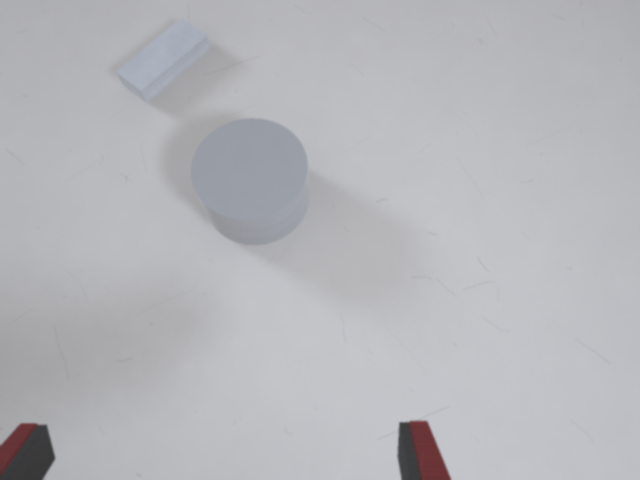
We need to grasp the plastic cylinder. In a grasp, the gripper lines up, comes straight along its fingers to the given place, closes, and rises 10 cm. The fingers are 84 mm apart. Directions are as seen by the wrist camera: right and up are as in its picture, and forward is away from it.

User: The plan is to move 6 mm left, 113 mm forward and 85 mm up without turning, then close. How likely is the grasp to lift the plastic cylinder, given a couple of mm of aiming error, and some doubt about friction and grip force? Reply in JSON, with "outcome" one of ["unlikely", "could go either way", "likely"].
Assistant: {"outcome": "likely"}
